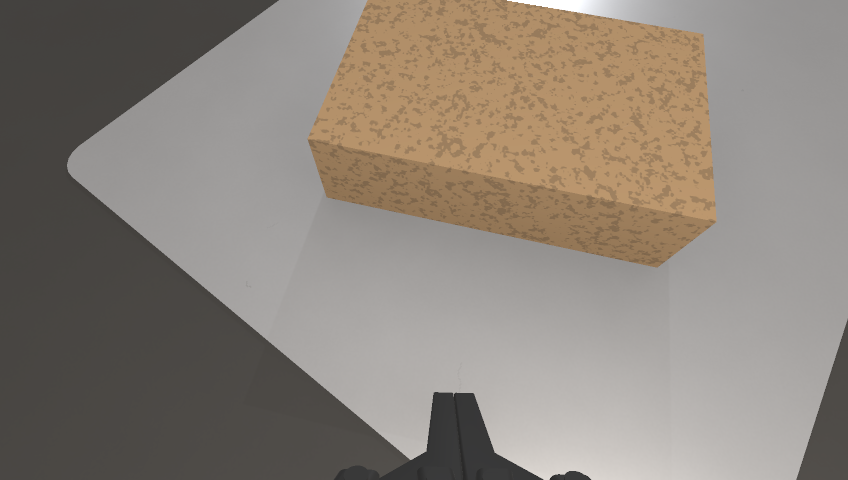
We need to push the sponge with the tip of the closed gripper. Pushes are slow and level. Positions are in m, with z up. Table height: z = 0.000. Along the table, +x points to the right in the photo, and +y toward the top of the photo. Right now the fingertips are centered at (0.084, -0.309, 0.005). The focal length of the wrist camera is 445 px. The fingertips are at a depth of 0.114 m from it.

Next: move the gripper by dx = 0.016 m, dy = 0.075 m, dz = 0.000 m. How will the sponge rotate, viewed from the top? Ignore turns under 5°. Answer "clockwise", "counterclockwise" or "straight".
straight

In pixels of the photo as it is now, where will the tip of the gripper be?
(494, 172)

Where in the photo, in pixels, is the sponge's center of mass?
(511, 117)

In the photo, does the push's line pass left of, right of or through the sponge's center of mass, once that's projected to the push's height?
Through it
